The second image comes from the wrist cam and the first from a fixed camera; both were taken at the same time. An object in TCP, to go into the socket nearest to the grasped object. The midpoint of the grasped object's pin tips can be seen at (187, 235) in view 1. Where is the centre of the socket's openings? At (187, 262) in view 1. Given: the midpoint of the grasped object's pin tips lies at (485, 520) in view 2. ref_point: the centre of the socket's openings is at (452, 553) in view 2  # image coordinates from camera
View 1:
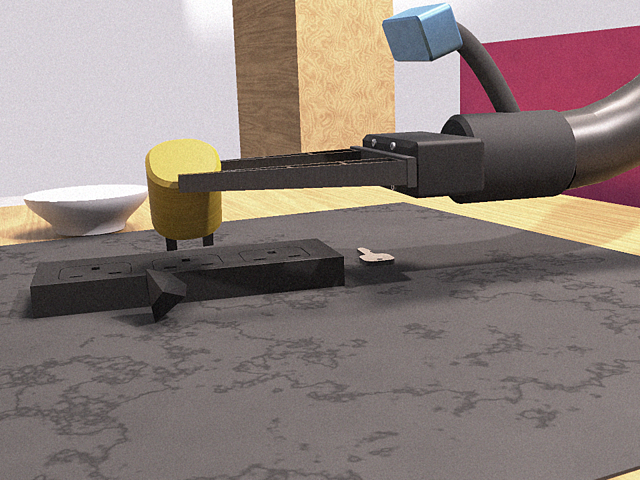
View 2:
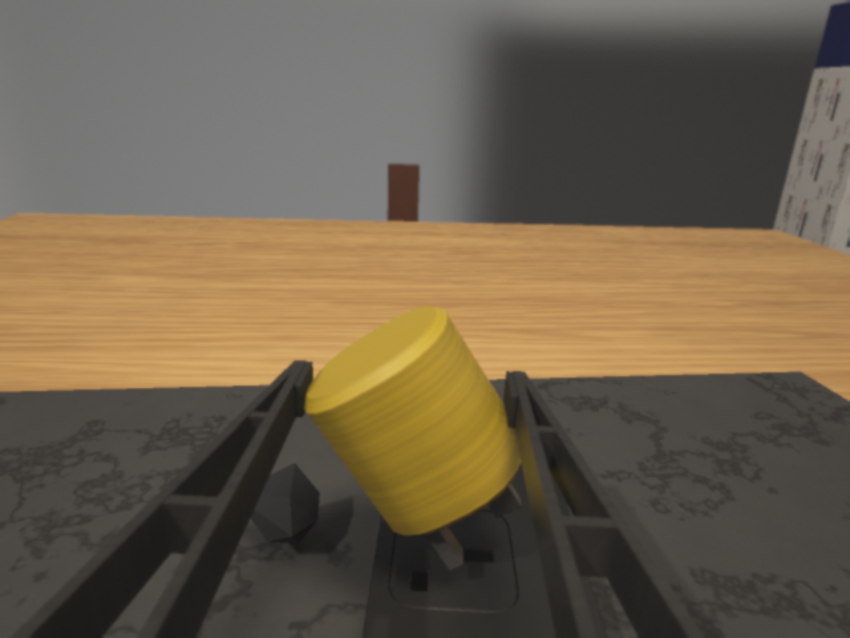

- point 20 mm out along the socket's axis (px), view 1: (184, 230)
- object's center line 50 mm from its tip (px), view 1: (183, 173)
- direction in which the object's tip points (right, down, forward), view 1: [-0.07, 0.71, 0.70]
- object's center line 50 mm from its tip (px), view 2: (392, 381)
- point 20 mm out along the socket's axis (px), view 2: (456, 498)
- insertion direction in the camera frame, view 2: [-0.04, 0.93, 0.36]
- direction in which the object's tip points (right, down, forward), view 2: [0.52, 0.82, 0.25]
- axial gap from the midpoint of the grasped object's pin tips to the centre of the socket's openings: 15 mm
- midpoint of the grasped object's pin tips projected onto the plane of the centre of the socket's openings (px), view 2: (482, 560)
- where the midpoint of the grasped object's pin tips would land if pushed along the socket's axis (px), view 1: (189, 259)
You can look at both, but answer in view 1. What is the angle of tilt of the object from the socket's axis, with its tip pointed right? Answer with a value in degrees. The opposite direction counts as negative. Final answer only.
0
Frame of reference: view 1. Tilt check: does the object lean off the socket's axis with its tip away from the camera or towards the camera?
away
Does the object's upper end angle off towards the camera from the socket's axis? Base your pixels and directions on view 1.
yes
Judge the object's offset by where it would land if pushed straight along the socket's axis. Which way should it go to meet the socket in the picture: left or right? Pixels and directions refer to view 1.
Left
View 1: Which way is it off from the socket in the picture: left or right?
Right
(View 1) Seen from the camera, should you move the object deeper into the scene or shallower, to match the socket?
Shallower
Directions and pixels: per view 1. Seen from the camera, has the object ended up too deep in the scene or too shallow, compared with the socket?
Too deep
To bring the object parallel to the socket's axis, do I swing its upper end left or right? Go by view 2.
right
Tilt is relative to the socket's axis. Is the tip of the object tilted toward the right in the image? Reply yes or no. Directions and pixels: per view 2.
yes
